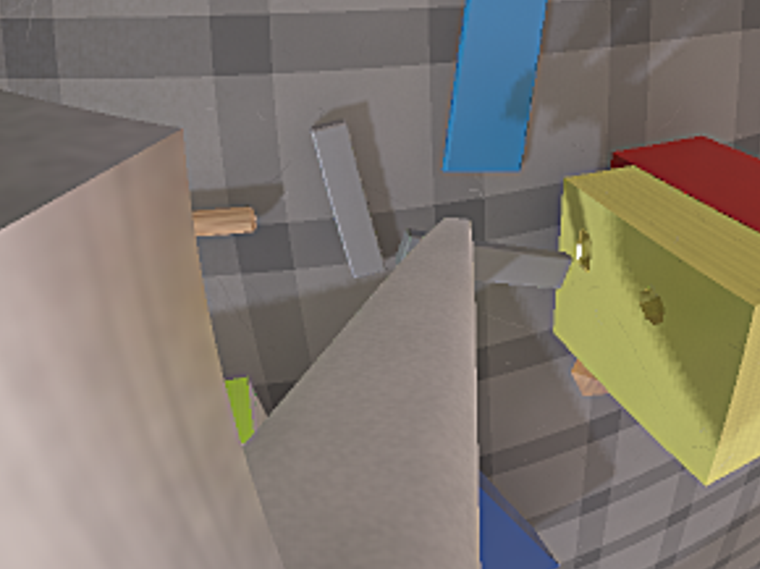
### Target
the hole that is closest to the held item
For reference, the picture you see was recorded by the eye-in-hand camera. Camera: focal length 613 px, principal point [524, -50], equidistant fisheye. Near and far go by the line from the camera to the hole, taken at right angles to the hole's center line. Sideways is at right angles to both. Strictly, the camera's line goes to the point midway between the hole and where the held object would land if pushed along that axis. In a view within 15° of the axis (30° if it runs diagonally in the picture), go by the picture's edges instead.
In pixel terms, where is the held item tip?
[564, 270]

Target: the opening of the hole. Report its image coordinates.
[584, 250]

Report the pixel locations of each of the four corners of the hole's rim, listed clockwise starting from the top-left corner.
[580, 229], [591, 238], [588, 272], [577, 262]

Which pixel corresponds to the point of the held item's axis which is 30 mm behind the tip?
[433, 254]

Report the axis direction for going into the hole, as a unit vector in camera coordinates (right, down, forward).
[0.90, 0.03, 0.43]

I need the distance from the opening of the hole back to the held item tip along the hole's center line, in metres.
0.0062 m

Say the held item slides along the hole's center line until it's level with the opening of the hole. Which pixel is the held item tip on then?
[589, 264]

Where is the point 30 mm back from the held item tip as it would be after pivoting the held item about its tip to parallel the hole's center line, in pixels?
[425, 296]

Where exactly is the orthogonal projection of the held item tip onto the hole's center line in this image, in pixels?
[558, 256]

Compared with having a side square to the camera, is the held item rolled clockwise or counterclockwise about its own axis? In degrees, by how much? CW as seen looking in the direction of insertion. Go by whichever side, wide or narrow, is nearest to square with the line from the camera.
Can't tell exactly from this view: probably between 55° clockwise and 20° clockwise. I'd look again from closer, or from another side.

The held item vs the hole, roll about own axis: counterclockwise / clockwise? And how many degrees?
Hard to tell from this view: somewhere between 30° clockwise and 5° counterclockwise. I'd look again from closer, or from another side.

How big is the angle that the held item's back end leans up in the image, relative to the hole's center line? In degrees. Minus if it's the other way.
+15

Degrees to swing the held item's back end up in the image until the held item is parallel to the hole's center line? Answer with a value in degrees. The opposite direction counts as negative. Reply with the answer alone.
-15

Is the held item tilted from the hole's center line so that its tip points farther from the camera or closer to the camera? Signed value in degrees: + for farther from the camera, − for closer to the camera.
+12

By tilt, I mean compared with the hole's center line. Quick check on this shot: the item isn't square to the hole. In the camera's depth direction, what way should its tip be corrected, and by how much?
Toward the camera, 12°
